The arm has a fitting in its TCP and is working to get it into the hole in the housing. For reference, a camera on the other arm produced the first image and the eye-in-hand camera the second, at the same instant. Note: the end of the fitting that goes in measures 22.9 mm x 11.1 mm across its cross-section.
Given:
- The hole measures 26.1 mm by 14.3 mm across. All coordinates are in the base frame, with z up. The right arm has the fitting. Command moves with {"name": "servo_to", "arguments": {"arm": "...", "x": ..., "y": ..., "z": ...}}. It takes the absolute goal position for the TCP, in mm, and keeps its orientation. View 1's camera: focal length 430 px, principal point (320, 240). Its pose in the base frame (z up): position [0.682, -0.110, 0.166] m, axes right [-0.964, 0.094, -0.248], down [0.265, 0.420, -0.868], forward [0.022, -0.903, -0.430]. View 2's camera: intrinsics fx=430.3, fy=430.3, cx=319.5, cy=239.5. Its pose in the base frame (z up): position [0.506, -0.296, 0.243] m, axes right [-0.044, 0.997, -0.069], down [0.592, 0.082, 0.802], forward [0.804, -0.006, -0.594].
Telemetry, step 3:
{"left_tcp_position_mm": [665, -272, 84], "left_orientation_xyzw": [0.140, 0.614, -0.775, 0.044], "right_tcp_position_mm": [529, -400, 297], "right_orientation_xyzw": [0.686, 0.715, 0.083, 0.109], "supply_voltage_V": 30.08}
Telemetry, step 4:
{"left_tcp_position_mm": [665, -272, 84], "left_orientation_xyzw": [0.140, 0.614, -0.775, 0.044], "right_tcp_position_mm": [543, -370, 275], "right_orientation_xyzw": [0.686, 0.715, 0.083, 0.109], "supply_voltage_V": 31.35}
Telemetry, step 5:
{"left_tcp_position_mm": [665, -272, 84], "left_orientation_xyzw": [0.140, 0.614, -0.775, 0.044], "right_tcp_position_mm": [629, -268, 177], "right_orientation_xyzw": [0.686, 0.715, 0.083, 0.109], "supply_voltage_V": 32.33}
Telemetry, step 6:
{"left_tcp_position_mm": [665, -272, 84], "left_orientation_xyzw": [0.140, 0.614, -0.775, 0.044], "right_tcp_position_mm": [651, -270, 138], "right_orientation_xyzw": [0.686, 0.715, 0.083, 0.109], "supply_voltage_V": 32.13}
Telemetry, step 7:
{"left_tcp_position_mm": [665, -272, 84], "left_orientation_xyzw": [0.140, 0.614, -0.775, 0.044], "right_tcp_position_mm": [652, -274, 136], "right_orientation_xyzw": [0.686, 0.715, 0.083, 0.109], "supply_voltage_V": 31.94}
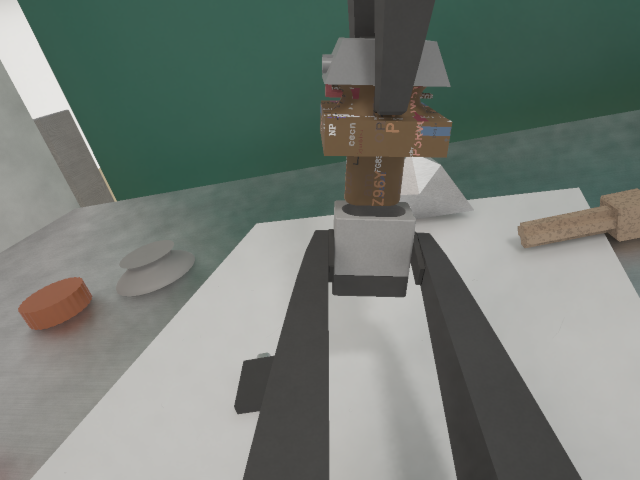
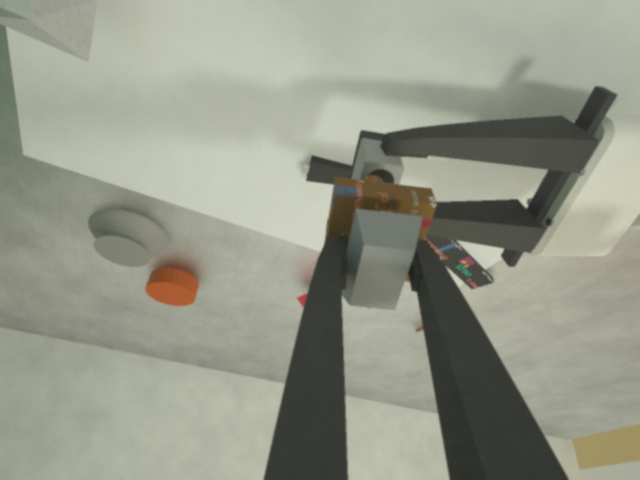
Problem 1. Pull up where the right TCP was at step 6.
[651, -270, 138]

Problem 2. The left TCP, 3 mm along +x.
{"name": "servo_to", "arguments": {"arm": "left", "x": 668, "y": -272, "z": 84}}

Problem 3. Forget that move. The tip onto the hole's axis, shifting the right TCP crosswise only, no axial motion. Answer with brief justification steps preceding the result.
Now at [652, -274, 136]
Move by [0, 4, 0]
x: 652 + 0 = 652
y: -274 + 4 = -270
z: 136 + 0 = 136
Answer: {"name": "servo_to", "arguments": {"arm": "right", "x": 652, "y": -270, "z": 136}}
